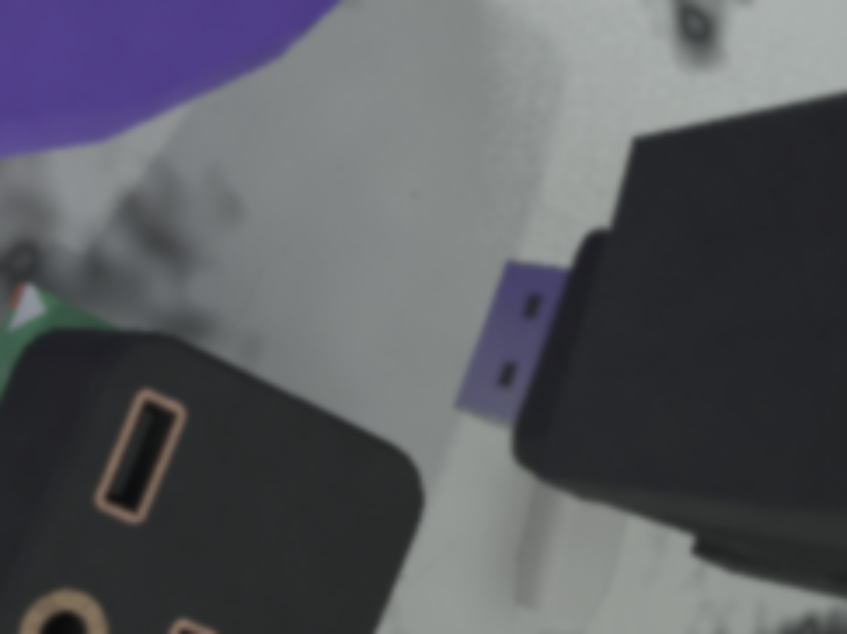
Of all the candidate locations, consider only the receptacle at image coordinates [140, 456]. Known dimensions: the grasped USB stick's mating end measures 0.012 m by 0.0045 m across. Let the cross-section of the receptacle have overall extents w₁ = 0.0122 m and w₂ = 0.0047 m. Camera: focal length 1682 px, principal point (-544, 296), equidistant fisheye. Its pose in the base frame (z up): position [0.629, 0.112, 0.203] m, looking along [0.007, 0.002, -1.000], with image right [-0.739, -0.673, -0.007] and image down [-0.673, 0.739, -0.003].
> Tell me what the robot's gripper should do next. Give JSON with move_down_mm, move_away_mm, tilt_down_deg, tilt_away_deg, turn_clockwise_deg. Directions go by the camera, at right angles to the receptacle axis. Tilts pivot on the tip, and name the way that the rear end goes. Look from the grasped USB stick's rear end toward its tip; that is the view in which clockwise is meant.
{"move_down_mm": 14.1, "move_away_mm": -3.3, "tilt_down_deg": -5, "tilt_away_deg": 0, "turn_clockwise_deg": 2}
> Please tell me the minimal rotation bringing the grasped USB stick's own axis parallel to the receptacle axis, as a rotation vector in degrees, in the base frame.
[4, 3, 0]
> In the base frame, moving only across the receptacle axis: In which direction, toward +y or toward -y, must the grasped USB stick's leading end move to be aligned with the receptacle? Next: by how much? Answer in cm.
1.35 cm +y
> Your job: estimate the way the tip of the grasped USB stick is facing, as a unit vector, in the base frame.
[0.06, -0.07, -1.00]
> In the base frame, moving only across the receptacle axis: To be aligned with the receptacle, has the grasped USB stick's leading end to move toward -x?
Yes
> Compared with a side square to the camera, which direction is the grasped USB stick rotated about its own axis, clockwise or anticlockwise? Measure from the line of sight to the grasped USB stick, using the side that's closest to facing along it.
Clockwise
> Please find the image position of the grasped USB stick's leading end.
(499, 342)
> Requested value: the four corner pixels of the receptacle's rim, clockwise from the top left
(144, 395), (179, 412), (136, 517), (101, 501)
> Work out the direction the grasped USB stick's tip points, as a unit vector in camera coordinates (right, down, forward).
[0.01, -0.09, 1.00]
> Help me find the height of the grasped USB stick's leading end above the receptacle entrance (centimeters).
6.04
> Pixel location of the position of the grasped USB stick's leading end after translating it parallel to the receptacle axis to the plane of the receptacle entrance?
(185, 330)
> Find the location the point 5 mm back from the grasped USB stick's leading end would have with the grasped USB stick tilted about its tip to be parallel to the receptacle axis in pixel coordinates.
(536, 344)
